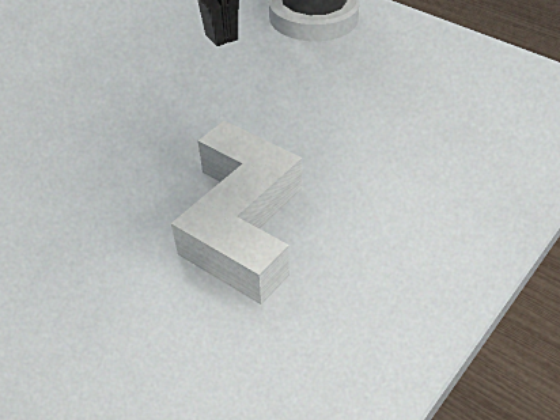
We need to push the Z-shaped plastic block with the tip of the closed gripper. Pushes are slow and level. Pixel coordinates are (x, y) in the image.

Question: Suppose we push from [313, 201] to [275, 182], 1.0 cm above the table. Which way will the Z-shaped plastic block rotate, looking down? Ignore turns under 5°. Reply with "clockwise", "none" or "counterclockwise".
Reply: counterclockwise
